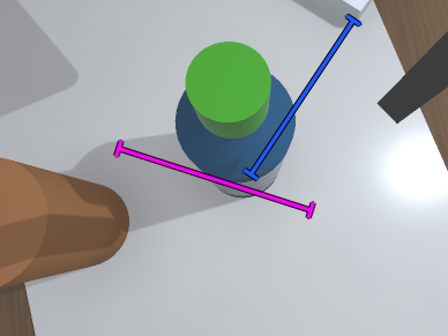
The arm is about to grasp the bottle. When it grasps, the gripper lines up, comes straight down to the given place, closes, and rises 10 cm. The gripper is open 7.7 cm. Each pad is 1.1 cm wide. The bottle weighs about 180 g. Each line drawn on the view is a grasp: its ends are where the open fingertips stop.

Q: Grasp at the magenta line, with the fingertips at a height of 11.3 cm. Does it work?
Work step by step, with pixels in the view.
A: Open fingertips: (118, 148) and (310, 210)
Way in: clear.
Between the pads: nothing. They close 0.9 cm to the side of it.
Answer: No
